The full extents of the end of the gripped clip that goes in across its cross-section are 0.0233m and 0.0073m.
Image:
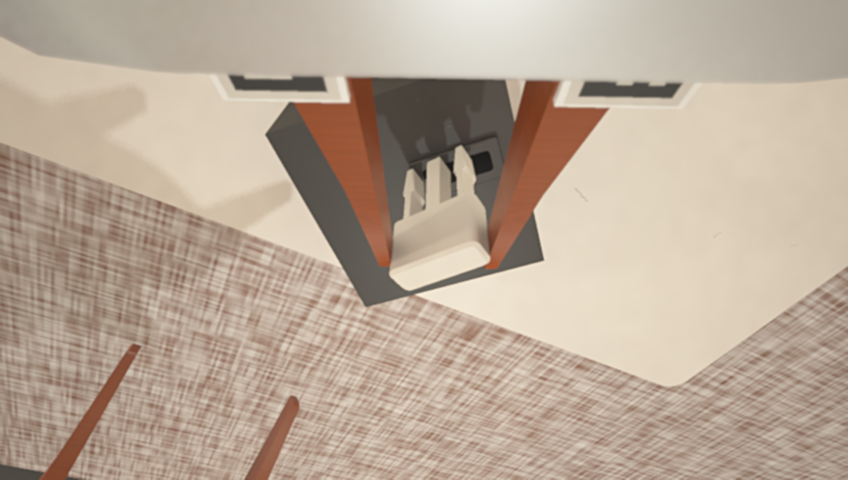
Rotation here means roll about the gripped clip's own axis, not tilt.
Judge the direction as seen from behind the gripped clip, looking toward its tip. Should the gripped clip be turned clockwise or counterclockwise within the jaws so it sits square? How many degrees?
clockwise, 32.0°

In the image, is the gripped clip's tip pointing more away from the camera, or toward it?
away

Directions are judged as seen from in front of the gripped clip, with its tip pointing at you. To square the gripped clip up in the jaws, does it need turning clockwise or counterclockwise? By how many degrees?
counterclockwise, 32.0°

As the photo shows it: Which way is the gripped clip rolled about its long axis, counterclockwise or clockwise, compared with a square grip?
counterclockwise

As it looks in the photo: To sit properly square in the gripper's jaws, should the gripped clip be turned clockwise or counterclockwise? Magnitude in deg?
clockwise, 32.0°
